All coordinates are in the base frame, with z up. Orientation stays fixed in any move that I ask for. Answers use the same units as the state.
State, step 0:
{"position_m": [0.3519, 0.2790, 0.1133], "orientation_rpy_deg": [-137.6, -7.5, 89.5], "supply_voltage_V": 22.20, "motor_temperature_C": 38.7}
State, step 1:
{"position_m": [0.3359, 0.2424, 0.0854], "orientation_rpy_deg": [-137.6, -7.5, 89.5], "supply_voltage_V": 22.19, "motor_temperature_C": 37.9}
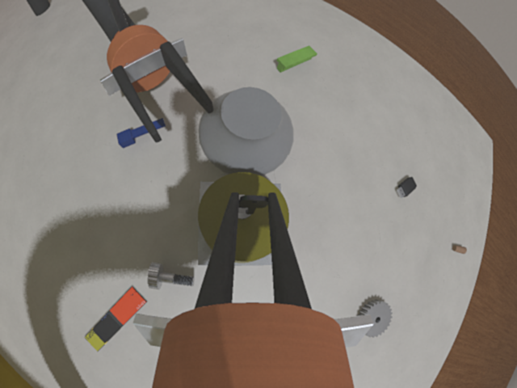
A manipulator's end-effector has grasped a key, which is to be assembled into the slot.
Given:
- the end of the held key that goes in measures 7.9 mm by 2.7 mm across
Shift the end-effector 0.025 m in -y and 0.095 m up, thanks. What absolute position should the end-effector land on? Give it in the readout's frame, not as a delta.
[0.3359, 0.2174, 0.1804]
